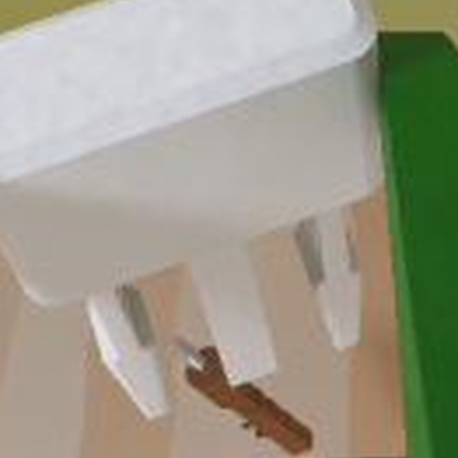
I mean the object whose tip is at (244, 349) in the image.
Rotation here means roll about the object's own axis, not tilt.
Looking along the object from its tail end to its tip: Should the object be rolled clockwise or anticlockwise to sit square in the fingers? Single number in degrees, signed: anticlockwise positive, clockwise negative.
-19.5
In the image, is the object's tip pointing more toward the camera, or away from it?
Away
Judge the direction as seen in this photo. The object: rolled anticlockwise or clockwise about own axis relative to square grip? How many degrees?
19.5° anticlockwise
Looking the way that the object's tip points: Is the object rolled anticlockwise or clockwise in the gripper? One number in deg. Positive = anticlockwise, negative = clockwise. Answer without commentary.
19.5
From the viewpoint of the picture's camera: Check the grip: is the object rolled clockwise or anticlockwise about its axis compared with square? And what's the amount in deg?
19.5° anticlockwise
